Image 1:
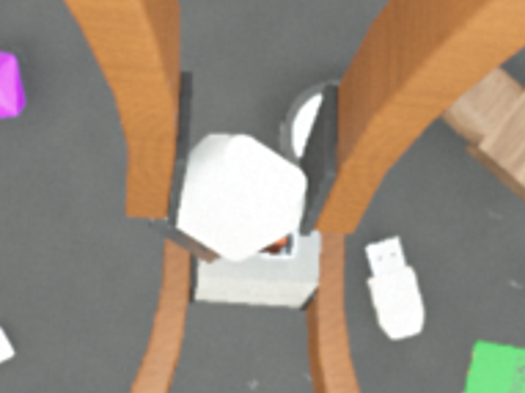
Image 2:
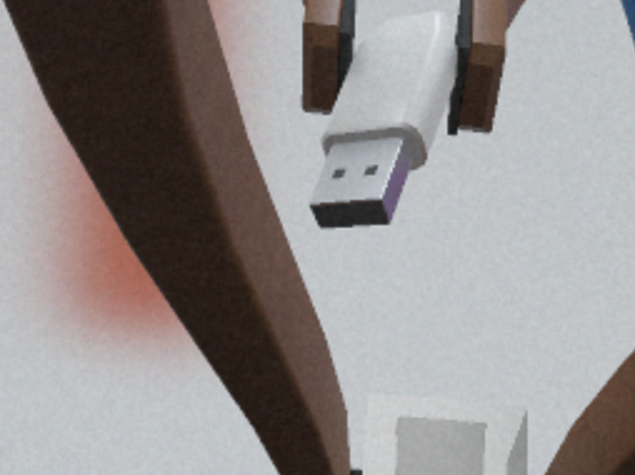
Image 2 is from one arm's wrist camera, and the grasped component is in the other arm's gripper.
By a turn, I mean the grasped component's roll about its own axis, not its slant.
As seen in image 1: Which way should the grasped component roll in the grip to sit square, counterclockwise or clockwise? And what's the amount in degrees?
24.4 degrees counterclockwise
